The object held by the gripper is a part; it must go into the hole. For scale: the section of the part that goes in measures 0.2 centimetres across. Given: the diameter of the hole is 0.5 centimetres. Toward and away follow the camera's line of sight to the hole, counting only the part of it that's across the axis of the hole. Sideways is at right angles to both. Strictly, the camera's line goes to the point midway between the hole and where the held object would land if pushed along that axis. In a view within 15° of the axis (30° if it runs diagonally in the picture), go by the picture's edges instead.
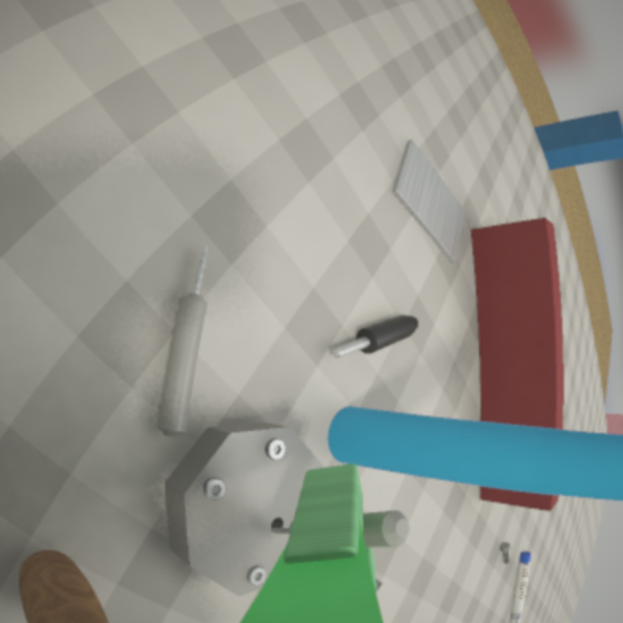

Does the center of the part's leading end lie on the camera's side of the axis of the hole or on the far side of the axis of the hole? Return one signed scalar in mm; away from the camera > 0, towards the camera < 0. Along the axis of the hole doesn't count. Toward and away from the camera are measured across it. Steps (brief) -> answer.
Tip at (270, 530), hole at (277, 524)
Gap along the axis ≈ 0.2 mm
Pushed straight in, it lands at (270, 530)
Its miss has a component of 3.9 px towards the camera
Scale that way ≈ 2.39 px/mm
Offset = 3.9 / 2.39 = 1.6 mm
Answer: -1.6
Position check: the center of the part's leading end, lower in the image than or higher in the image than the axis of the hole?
lower
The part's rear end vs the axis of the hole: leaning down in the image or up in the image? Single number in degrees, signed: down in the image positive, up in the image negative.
-12
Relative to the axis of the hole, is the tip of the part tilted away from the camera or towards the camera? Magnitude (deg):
away, 15°
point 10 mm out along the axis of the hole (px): (298, 534)
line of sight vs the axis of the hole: 43°
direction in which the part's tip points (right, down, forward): [-0.62, 0.32, 0.72]
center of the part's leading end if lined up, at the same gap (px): (277, 524)
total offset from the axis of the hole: 3.1 mm
